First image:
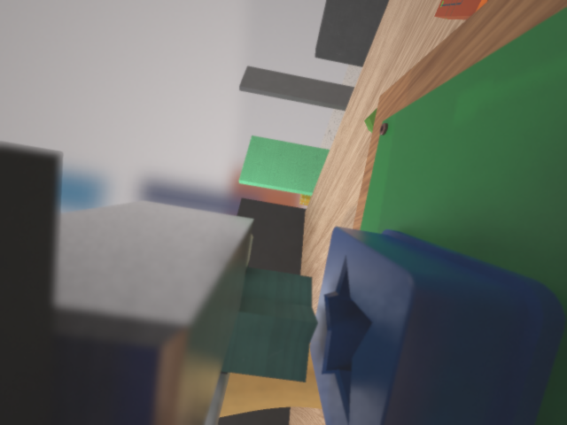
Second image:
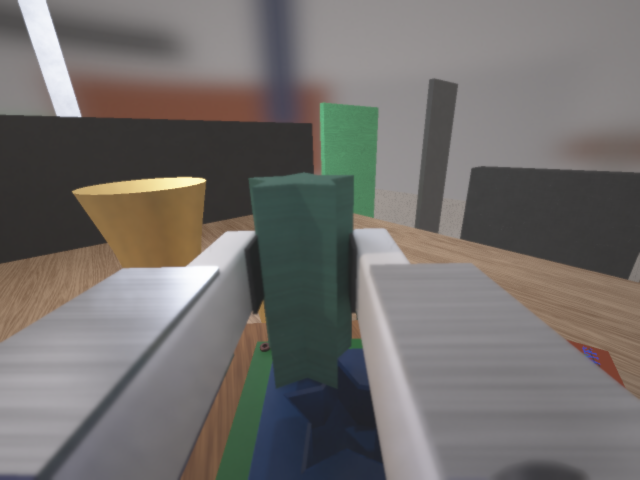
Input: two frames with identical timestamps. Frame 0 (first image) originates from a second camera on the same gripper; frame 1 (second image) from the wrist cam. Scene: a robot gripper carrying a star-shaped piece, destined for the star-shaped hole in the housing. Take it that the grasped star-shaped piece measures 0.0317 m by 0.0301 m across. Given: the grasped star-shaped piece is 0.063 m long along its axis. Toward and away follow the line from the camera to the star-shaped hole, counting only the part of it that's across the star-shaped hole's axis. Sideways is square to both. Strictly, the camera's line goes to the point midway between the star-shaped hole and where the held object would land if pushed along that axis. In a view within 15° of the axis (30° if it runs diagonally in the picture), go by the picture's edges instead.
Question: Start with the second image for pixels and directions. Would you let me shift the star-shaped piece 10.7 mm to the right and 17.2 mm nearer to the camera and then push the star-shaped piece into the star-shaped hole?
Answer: Yes. It's already straight, so go ahead.
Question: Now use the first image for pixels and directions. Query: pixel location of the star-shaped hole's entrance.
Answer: (338, 328)
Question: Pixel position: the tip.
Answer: (306, 325)
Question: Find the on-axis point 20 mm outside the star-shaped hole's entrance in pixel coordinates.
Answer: (267, 317)
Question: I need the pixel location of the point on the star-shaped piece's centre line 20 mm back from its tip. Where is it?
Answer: (249, 317)
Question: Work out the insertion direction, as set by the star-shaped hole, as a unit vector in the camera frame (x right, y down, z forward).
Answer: [0.98, 0.17, 0.05]
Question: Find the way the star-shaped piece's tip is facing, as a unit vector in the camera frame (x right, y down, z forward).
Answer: [0.98, 0.17, 0.05]
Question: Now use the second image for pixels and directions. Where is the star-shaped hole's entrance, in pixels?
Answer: (342, 410)
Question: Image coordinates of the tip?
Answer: (309, 356)
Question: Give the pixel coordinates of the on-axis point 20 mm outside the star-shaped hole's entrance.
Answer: (342, 359)
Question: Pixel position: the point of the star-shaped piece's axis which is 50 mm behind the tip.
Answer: (301, 224)
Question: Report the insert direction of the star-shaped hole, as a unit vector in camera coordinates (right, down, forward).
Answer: [0.03, 0.94, 0.34]
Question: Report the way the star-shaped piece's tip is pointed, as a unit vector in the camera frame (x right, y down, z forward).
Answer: [0.03, 0.94, 0.34]
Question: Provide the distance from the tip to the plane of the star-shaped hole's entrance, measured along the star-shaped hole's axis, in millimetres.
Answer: 5.0 mm
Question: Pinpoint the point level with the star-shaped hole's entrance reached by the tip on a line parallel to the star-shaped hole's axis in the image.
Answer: (309, 367)
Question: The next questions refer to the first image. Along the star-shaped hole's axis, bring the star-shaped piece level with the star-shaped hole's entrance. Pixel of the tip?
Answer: (320, 327)
